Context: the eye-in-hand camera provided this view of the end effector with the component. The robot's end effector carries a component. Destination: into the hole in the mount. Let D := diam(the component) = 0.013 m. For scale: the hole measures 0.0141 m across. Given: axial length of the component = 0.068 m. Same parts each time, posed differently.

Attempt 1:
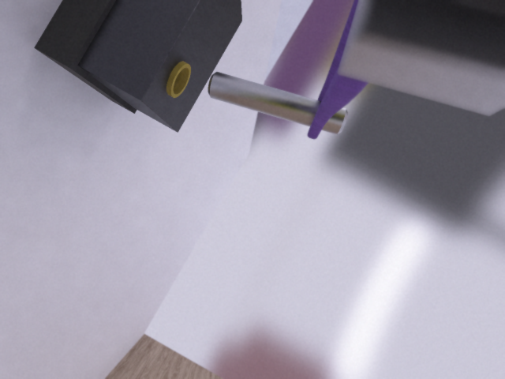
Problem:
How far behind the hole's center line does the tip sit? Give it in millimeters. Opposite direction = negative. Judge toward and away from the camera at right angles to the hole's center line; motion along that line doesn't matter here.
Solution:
2
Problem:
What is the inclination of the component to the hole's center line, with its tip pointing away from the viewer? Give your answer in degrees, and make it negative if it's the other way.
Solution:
1
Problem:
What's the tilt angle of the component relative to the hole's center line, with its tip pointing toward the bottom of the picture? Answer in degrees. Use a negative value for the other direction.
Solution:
13
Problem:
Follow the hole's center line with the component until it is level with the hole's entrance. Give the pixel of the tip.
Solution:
(188, 71)
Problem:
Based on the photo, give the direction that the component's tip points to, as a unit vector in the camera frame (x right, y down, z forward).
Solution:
[-0.95, -0.29, 0.06]
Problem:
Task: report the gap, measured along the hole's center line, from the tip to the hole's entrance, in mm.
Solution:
14

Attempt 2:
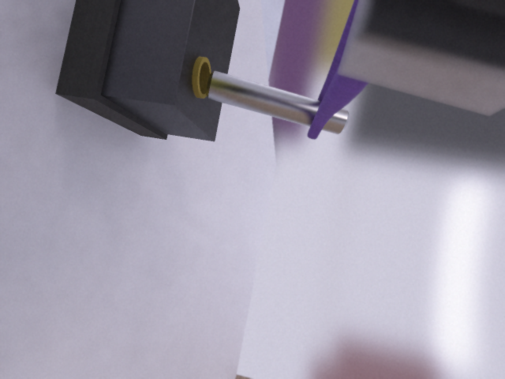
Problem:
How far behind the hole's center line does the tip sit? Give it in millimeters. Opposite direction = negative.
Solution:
1
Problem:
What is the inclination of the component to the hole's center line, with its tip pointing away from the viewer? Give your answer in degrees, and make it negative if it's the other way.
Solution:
-13
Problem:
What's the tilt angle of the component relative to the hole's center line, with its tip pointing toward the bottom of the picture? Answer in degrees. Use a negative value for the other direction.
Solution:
-8
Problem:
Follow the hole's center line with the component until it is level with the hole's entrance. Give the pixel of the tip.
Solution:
(205, 83)
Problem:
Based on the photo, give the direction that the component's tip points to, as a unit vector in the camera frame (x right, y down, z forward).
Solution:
[-0.96, -0.23, -0.13]
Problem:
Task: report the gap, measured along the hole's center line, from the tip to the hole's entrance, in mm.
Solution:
1

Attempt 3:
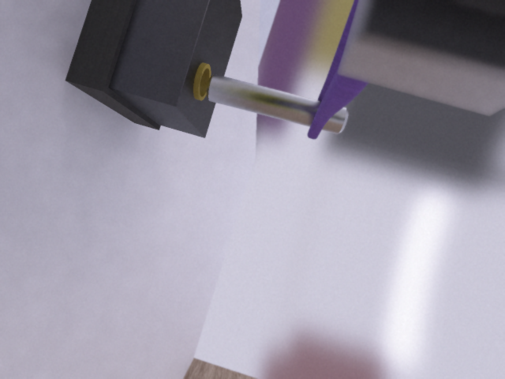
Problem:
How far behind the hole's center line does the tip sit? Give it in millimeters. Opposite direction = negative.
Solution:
-4
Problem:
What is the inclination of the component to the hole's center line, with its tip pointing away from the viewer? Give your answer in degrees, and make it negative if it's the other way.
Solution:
-3
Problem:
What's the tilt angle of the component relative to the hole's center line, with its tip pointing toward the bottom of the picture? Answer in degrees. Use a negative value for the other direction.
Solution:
1
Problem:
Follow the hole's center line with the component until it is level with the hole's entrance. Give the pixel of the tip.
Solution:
(201, 84)
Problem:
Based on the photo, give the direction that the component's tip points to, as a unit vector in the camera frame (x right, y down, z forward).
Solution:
[-0.97, -0.25, 0.01]
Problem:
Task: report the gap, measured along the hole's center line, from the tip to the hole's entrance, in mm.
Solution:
4
